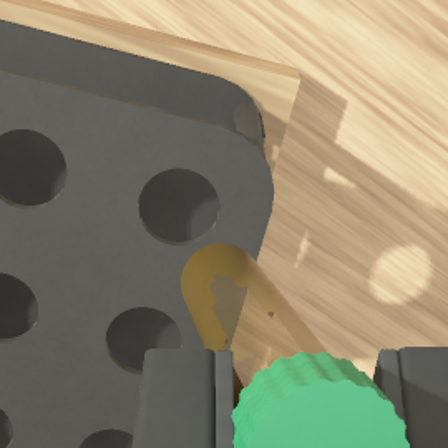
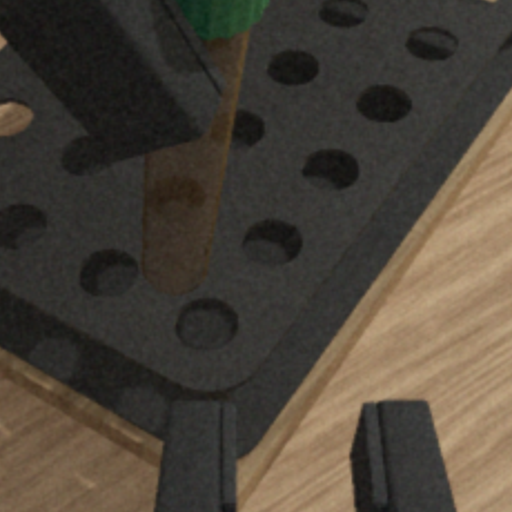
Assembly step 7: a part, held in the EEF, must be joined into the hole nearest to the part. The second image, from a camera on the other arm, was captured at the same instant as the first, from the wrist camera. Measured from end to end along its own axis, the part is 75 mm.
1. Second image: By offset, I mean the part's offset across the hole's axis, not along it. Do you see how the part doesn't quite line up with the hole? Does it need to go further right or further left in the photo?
It needs to go further right.

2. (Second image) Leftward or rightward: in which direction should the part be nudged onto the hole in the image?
Rightward

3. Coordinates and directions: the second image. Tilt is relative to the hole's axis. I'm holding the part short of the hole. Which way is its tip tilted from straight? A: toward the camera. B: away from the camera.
B

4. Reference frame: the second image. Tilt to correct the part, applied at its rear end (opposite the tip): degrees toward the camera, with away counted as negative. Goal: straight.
-11°

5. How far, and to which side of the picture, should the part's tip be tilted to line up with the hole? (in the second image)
7° to the right

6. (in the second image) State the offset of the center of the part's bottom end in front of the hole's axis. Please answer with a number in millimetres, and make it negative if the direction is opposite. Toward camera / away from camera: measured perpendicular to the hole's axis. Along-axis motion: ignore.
5.2

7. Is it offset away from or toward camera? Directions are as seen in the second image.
Toward

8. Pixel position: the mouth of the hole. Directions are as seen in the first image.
[178, 207]

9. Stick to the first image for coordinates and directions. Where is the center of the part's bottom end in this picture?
[219, 281]

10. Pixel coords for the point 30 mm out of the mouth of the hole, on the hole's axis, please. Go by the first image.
[175, 276]

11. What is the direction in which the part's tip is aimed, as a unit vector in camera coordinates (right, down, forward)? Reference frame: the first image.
[-0.12, -0.30, 0.95]

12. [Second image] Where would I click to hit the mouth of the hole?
[206, 323]

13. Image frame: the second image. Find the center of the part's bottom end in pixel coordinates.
[174, 267]

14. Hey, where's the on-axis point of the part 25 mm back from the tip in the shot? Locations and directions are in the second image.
[182, 192]

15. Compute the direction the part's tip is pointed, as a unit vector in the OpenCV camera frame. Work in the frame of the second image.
[-0.10, 0.32, 0.94]

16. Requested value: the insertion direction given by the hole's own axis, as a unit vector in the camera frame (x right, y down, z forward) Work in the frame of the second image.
[0.04, 0.49, 0.87]

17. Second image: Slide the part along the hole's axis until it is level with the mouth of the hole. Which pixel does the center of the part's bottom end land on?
[185, 345]

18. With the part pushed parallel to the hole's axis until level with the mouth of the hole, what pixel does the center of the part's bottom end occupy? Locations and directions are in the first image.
[217, 220]
